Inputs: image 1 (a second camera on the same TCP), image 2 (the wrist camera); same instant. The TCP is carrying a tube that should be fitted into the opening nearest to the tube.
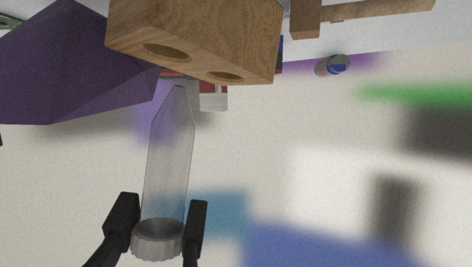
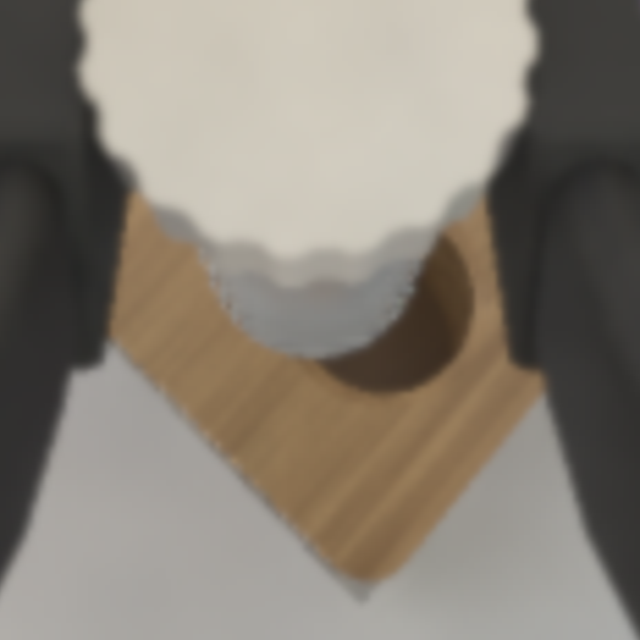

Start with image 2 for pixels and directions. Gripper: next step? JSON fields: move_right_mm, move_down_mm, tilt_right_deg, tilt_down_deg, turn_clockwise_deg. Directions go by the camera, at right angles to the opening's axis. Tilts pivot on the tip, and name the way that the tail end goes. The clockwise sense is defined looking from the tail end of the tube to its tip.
{"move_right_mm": 6.2, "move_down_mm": -0.6, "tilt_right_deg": 0, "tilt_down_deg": 0, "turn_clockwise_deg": 0}
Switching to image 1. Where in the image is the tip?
[179, 86]
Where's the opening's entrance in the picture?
[166, 54]
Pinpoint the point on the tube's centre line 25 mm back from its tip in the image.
[170, 154]
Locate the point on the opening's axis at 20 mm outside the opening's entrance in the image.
[158, 109]
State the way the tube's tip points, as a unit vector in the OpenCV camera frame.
[0.14, -0.99, -0.03]
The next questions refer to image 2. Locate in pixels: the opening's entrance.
[383, 295]
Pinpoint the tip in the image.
[314, 279]
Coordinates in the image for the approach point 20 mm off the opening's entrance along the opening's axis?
[396, 248]
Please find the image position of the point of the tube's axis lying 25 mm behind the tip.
[312, 209]
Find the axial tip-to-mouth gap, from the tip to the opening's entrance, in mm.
10.6
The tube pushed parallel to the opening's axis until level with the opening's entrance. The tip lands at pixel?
[313, 301]
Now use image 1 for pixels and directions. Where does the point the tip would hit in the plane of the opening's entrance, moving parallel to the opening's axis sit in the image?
[183, 56]
